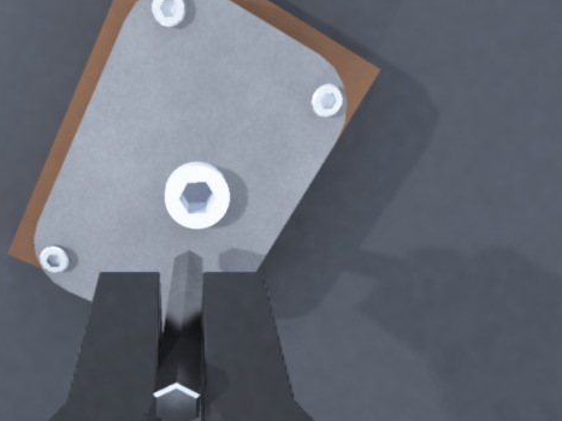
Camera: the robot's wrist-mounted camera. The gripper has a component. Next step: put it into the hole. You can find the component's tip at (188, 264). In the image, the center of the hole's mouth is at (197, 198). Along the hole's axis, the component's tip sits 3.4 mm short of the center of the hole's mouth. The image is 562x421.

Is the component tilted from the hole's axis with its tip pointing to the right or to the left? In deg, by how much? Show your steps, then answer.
Tip at (188, 264)
30 mm back along its center line: (181, 348)
If it were straight, that would be at (192, 352)
The difference has a component of 10.9 px to the left
At about 7.63 px/mm, that's 10.9 / 7.63 = 1.4 mm
Its rear end leans asin(1.4 / 30) = 3° that way, so its tip points to the right
So: right, 3°
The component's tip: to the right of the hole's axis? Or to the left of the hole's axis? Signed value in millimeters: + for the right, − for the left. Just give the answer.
-2.4
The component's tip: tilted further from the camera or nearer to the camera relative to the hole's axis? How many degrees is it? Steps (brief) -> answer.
Tip at (188, 264)
30 mm back along its center line: (181, 348)
If it were straight, that would be at (192, 352)
The difference has a component of 5.6 px nearer to the camera
At about 6.55 px/mm, that's 5.6 / 6.55 = 0.9 mm
Its rear end leans asin(0.9 / 30) = 2° that way, so its tip points further from the camera
So: further, 2°
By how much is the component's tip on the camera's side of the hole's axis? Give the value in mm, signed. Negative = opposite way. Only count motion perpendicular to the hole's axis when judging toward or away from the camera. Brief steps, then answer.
Tip at (188, 264), hole at (197, 198)
Gap along the axis ≈ 3.4 mm
Pushed straight in, it lands at (188, 257)
Its miss has a component of 58.7 px further from the camera
Scale that way ≈ 5.24 px/mm
Offset = 58.7 / 5.24 = 11.2 mm
So: -11.2
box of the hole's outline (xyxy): [179, 181, 215, 214]
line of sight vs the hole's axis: 16°
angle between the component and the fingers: 28°
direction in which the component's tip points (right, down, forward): [0.02, -0.40, 0.92]
